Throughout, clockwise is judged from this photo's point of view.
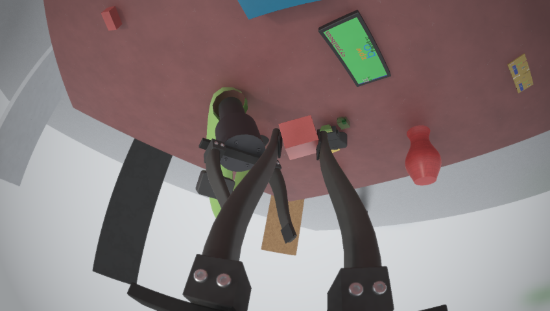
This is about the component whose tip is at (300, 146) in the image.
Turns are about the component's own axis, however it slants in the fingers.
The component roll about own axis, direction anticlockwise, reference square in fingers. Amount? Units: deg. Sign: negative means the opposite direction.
18
